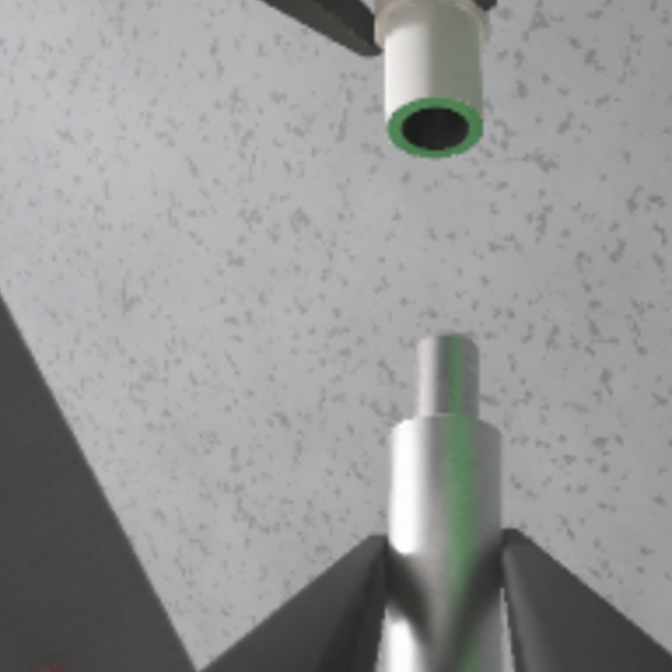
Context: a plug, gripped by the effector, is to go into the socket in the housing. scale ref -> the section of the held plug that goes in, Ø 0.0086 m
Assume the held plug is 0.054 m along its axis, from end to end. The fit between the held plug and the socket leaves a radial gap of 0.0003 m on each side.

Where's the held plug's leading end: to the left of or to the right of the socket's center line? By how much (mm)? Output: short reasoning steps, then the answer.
Tip at [447, 340], socket at [435, 129]
Gap along the axis ≈ 25.9 mm
Pushed straight in, it lands at [442, 178]
Its miss has a component of 5.9 px right
Scale that way ≈ 7.13 px/mm
Offset = 5.9 / 7.13 = 0.8 mm
=> 0.8 mm right

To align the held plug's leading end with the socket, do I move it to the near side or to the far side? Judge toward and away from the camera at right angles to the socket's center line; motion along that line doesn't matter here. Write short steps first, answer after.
Tip at [447, 340], socket at [435, 129]
Gap along the axis ≈ 25.9 mm
Pushed straight in, it lands at [442, 178]
Its miss has a component of 49.4 px to the far side
Scale that way ≈ 4.33 px/mm
Offset = 49.4 / 4.33 = 11.4 mm
=> near side

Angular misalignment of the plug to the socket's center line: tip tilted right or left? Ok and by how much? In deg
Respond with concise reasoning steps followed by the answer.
Tip at [447, 340]
30 mm back along its center line: [445, 552]
If it were straight, that would be at [453, 552]
The difference has a component of 8.7 px left
At about 7.78 px/mm, that's 8.7 / 7.78 = 1.1 mm
Its tail end leans asin(1.1 / 30) = 2° that way, so its tip points right
=> 2° right
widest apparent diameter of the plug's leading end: 44 px
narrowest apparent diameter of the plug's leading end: 19 px
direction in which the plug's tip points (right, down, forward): [0.00, -0.95, 0.31]
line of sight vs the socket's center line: 53°
